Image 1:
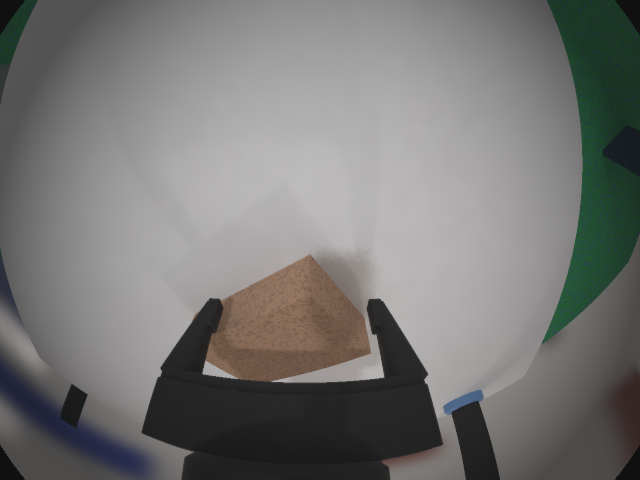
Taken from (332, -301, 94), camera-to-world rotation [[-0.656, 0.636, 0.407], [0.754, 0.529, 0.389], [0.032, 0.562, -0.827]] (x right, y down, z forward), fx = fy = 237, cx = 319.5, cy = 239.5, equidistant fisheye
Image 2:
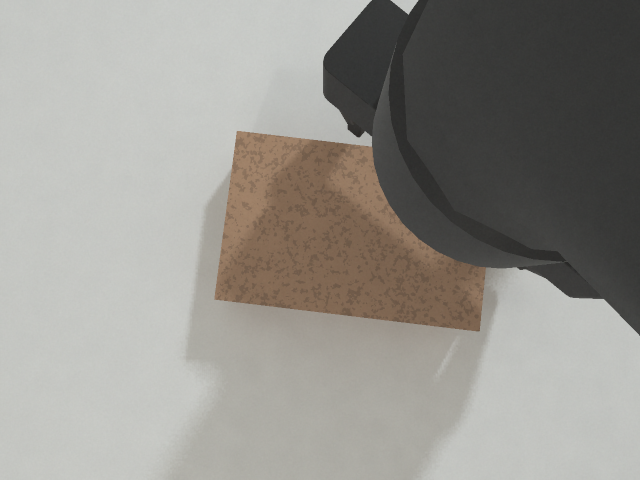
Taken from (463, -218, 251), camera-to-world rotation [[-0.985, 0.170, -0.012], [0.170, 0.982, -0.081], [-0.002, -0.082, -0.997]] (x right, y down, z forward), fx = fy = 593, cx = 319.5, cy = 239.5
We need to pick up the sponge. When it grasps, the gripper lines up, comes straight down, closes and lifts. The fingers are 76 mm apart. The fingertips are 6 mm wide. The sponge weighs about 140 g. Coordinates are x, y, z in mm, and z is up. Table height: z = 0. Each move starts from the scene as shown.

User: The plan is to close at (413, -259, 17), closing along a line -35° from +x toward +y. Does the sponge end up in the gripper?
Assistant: No

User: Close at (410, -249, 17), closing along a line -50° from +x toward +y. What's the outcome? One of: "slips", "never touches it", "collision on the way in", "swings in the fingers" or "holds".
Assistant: slips

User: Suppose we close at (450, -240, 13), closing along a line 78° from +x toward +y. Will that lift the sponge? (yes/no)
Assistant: yes

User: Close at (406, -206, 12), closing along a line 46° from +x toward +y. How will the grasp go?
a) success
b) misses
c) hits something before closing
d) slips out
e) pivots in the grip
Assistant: d

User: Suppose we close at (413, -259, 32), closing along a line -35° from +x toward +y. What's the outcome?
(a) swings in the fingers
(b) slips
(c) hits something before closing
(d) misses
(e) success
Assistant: d
